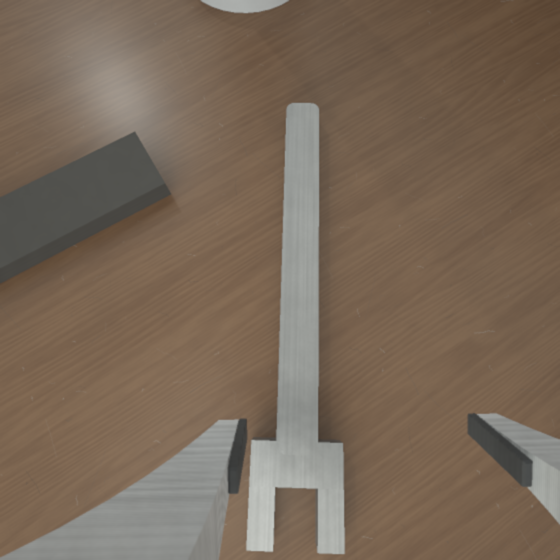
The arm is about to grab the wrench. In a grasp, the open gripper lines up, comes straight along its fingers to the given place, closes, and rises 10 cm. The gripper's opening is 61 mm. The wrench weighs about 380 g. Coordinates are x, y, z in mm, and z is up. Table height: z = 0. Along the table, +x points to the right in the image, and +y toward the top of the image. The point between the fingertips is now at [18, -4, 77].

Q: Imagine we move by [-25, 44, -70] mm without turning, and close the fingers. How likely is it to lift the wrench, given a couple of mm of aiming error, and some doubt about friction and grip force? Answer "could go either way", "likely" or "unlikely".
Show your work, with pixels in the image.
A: Open fingertips: [209, 315] and [334, 312]
Their height above the table: 7 mm
Way in: clear.
The fingers overlap it by 5 mm from their tips.
Width at the pads: 18 mm
Once gripped, the pads press on it head-on.
Weight: about 380 g
Center of mass: [298, 314]
The pads can hold that.
Answer: likely
